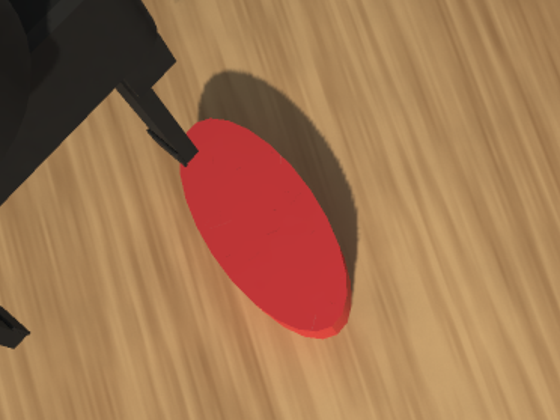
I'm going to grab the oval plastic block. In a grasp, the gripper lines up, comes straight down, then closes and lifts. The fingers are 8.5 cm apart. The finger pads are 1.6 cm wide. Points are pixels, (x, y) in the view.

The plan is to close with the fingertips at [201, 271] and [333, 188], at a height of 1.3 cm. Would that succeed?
Yes
